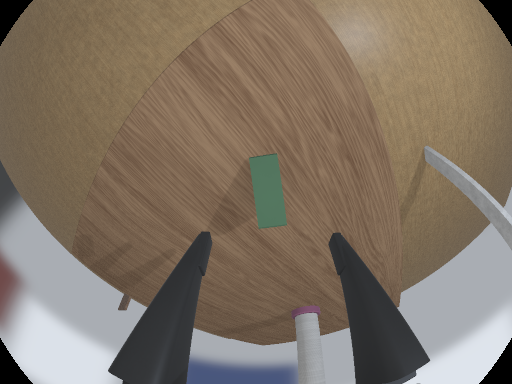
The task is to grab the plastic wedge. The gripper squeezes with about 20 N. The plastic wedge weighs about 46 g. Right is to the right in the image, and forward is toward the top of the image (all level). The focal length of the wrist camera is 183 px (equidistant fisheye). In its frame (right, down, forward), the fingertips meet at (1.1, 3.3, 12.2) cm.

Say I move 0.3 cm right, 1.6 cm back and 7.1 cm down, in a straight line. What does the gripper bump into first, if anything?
Nothing
